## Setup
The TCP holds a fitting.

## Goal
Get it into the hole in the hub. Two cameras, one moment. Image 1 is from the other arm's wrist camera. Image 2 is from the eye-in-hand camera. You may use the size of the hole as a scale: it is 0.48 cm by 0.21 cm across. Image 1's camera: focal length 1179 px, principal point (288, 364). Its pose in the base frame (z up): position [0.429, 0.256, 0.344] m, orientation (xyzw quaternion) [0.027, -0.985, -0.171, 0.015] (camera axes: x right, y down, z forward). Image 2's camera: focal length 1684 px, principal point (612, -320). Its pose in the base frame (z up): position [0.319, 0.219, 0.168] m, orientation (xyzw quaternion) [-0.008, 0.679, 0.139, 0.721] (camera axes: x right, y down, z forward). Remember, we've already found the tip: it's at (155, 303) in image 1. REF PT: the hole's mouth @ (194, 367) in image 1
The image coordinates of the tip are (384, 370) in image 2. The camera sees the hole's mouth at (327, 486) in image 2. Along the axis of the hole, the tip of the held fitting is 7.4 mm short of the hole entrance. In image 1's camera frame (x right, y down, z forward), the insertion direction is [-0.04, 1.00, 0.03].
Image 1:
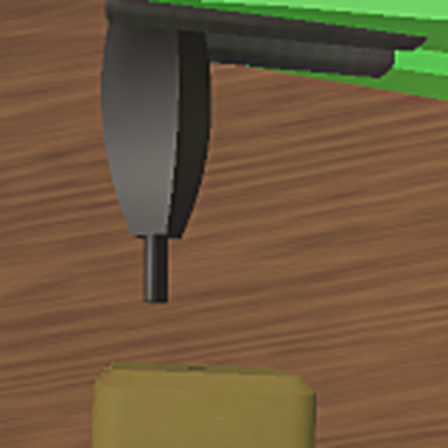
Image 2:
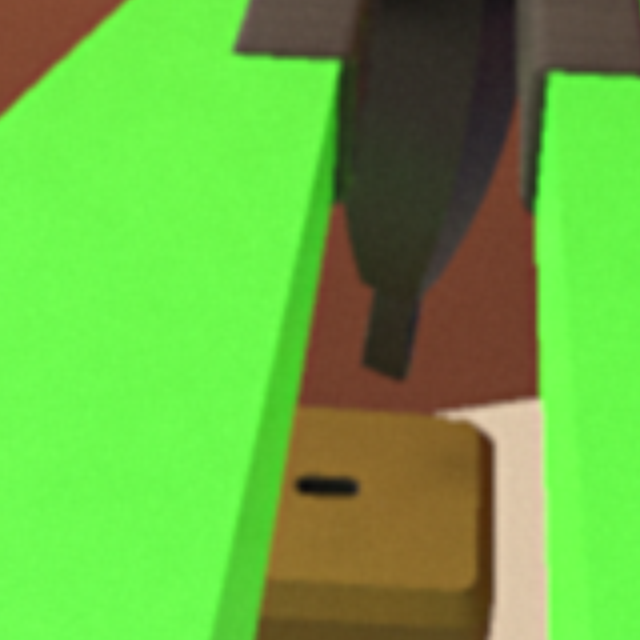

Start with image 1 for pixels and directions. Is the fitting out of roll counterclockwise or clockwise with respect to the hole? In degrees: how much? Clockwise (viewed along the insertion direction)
26 degrees clockwise

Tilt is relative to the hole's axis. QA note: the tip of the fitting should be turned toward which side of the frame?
Left

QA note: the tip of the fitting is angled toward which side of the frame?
Right

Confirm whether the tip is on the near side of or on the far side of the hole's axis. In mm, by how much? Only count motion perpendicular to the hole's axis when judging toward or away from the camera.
3.3 mm to the far side

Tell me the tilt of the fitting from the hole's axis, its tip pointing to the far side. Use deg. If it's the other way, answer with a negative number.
-3

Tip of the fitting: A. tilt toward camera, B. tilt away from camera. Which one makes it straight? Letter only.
B

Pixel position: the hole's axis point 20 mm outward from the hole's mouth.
(201, 197)

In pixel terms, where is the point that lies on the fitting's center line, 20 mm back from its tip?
(157, 138)

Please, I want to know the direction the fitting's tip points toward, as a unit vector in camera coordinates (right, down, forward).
[-0.01, 1.00, -0.03]

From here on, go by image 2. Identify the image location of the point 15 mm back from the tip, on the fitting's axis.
(414, 202)

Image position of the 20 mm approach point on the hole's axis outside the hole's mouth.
(350, 261)

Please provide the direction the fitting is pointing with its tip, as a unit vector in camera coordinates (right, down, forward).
[-0.18, 0.97, 0.17]

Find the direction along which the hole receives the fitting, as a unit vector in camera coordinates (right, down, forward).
[-0.12, 0.97, 0.21]

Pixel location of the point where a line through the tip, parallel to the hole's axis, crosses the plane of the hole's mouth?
(375, 449)

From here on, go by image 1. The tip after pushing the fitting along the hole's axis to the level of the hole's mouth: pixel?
(153, 364)

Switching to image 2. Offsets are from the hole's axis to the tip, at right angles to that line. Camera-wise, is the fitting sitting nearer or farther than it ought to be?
farther

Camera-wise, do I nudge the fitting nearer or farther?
nearer

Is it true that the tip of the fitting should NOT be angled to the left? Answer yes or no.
yes

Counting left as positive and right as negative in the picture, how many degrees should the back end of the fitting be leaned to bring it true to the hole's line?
4°
